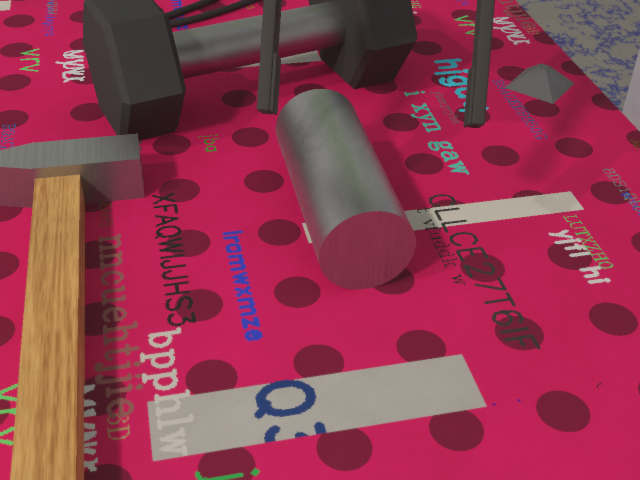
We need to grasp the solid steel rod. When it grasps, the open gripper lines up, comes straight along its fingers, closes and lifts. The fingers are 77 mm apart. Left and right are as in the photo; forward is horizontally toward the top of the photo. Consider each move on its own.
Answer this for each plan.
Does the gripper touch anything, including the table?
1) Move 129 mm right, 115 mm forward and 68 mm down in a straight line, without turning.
Yes
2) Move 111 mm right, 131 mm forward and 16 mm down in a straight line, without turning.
No
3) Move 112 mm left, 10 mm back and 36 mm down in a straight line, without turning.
Yes
